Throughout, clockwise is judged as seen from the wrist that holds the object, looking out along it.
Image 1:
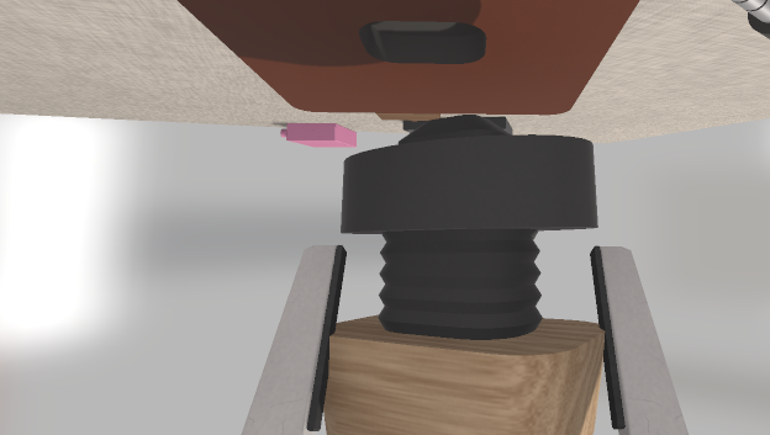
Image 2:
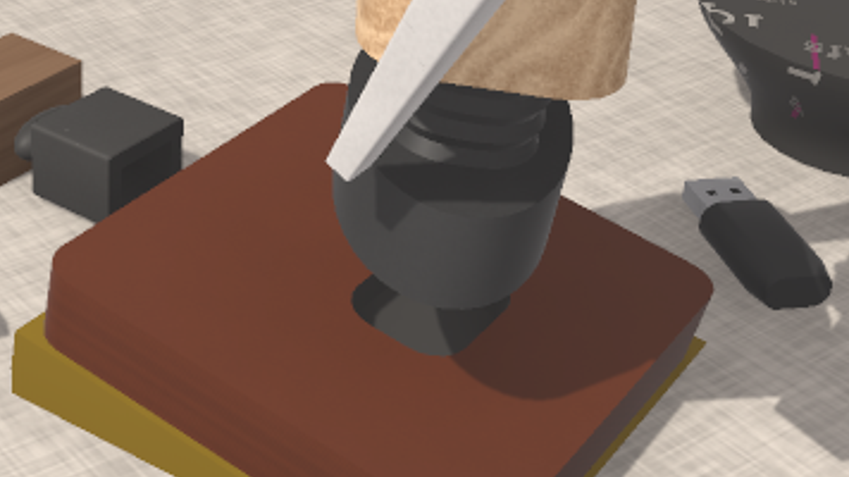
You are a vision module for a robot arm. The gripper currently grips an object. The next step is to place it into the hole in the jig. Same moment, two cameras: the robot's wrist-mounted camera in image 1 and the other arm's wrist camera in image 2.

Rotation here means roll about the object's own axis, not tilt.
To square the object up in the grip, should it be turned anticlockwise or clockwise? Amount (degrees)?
Clockwise, 31°
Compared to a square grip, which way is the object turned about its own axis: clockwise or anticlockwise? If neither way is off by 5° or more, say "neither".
Anticlockwise
